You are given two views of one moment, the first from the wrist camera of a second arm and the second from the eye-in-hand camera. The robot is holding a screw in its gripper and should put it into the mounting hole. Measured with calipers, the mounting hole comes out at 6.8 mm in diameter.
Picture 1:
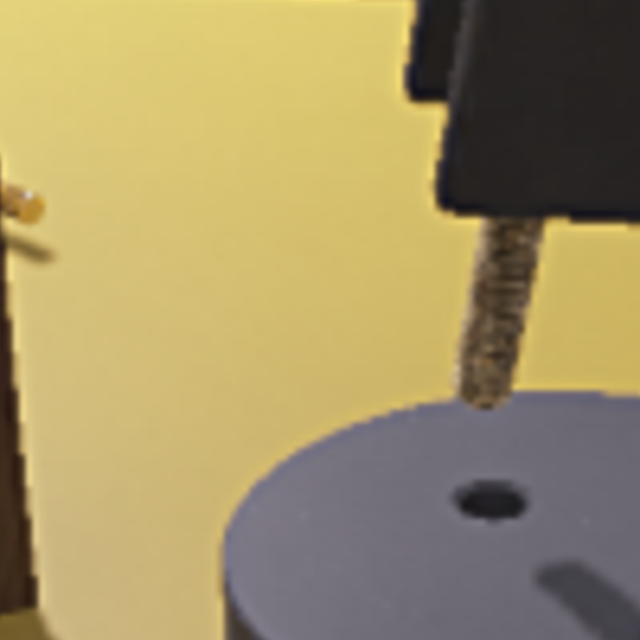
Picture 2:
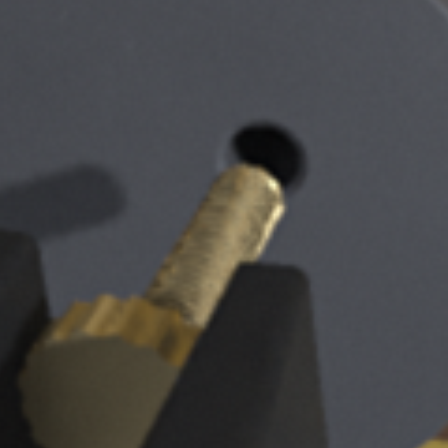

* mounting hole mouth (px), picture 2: [261, 162]
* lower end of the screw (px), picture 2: [248, 195]
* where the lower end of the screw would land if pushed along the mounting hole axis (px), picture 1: [480, 500]
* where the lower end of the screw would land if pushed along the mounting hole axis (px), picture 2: [260, 148]
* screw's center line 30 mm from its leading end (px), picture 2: [133, 394]
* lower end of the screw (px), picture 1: [480, 392]
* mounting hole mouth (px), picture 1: [493, 499]
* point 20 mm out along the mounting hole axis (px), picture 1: [495, 309]
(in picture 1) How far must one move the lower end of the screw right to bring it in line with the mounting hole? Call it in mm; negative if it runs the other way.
1
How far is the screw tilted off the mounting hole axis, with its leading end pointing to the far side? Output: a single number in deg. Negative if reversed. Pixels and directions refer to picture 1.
9
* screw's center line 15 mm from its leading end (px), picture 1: [506, 257]
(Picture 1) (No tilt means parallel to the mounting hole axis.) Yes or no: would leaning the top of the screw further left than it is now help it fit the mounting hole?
yes
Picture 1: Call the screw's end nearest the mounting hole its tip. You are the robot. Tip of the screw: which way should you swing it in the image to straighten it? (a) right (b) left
a
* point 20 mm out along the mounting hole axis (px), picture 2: [239, 249]
